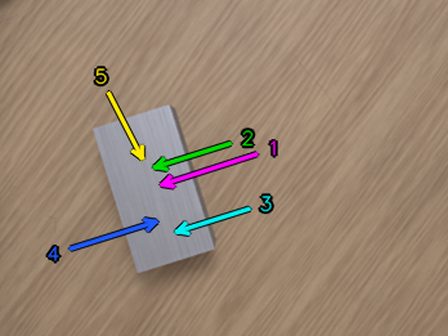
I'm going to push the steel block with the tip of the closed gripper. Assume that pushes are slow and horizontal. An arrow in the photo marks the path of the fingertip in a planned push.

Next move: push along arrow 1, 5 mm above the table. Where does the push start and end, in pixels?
From (256, 154) to (162, 184)

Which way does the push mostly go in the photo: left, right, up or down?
left

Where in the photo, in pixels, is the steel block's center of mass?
(157, 186)

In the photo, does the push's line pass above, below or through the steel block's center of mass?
Through it

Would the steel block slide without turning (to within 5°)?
Yes.
